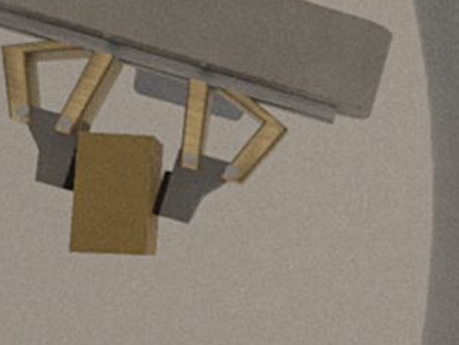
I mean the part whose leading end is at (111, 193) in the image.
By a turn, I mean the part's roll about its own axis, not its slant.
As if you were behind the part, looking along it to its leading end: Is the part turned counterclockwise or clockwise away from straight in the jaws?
clockwise

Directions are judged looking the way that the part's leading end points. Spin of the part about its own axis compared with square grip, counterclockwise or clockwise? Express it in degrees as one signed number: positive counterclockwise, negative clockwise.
-13

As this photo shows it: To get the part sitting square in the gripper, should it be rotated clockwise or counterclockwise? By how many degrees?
13° clockwise

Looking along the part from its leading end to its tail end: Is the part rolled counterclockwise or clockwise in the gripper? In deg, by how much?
13° counterclockwise
